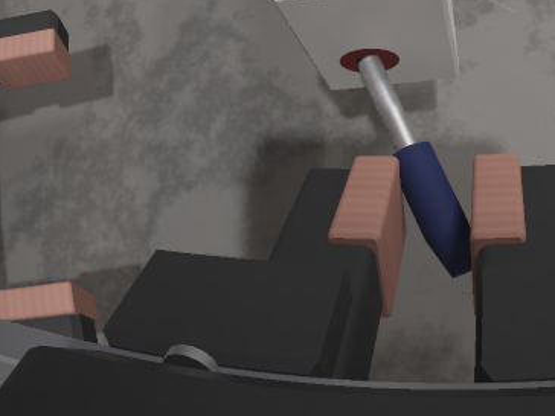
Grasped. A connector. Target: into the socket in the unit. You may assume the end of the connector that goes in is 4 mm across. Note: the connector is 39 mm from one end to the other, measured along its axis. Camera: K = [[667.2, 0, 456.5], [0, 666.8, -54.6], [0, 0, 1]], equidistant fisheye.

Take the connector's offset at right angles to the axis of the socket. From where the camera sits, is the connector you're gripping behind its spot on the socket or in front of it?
In front
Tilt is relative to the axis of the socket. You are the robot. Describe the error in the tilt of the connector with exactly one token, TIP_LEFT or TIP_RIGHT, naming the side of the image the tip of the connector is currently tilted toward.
TIP_LEFT
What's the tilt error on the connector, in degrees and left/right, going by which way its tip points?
19° left
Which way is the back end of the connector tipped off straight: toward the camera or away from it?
The back end is tipped toward the camera.
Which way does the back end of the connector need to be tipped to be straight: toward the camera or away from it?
The back end needs to be tipped away from the camera.
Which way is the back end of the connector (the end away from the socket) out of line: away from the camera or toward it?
Toward it
